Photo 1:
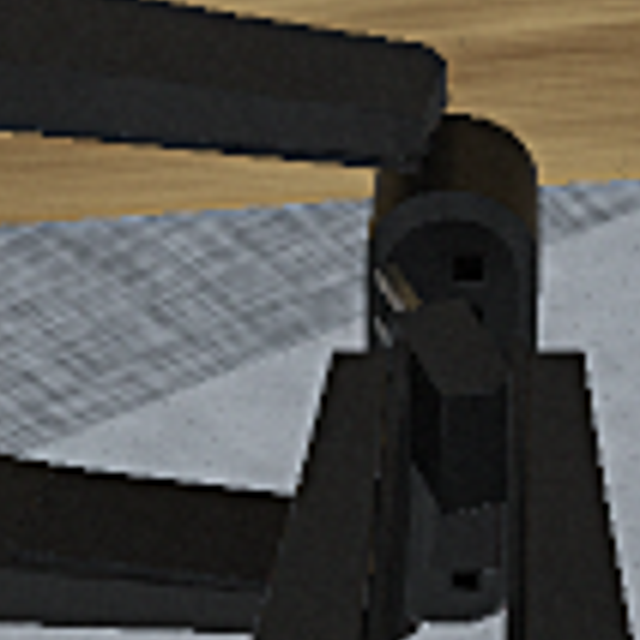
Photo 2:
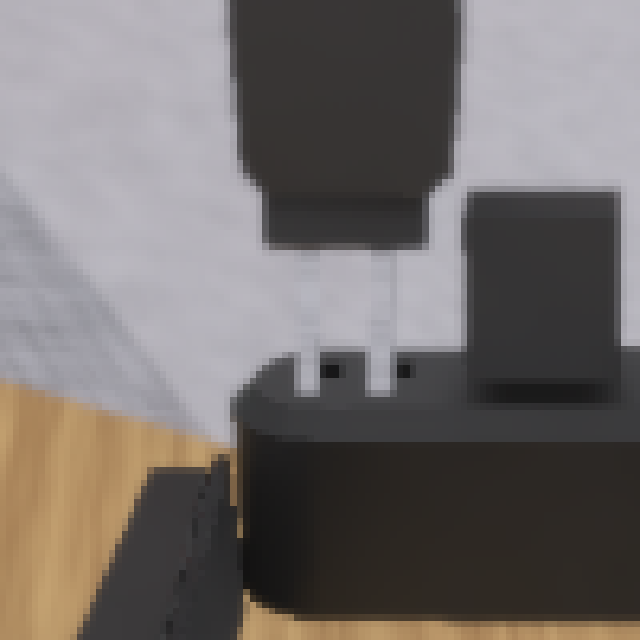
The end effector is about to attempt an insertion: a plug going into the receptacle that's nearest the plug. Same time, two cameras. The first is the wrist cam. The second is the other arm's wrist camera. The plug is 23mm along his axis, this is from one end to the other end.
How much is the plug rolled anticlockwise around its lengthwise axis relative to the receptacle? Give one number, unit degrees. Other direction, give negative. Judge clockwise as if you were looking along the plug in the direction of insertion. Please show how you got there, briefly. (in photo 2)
Across its tip, its midline runs from (297, 394) to (391, 394)
Matched to the receptacle, that would run from (297, 393) to (391, 394)
So it's rolled about 2° anticlockwise
=> 2
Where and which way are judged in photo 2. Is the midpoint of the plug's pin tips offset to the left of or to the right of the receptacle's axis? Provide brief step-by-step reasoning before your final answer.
Tip at (344, 394), receptacle at (358, 368)
Gap along the axis ≈ 0.9 mm
Pushed straight in, it lands at (344, 406)
Its miss has a component of 15.4 px to the left
Scale that way ≈ 14.03 px/mm
Offset = 15.4 / 14.03 = 1.1 mm
=> left
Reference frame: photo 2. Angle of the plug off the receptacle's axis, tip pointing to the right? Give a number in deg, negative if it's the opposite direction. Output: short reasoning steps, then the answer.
Tip at (344, 394)
10 mm back along its center line: (345, 251)
If it were straight, that would be at (337, 260)
The difference has a component of 8.0 px to the right
At about 14.48 px/mm, that's 8.0 / 14.48 = 0.6 mm
Its back end leans asin(0.6 / 10) = 3° that way, so its tip points to the left
=> -3
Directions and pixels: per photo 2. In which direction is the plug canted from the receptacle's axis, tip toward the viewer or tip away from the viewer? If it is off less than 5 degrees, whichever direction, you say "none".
toward
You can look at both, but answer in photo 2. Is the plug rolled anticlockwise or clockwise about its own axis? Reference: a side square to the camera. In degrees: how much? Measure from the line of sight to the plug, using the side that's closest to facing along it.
Unclear from this view: somewhere between 20 degrees clockwise and 12 degrees anticlockwise. I'd look again from closer, or from another side.
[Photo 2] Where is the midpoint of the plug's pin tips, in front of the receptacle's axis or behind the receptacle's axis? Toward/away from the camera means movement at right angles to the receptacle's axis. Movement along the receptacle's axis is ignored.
in front
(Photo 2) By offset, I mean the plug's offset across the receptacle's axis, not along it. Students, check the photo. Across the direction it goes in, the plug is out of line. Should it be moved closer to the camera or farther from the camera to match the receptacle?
Farther
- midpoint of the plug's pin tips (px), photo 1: (385, 297)
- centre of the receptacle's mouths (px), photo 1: (470, 296)
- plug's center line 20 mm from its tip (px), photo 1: (468, 429)
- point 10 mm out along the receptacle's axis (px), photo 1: (467, 360)
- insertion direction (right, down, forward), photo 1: [0.04, -0.46, 0.89]
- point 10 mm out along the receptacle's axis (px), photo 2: (352, 239)
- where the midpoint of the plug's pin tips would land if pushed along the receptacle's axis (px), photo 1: (386, 291)
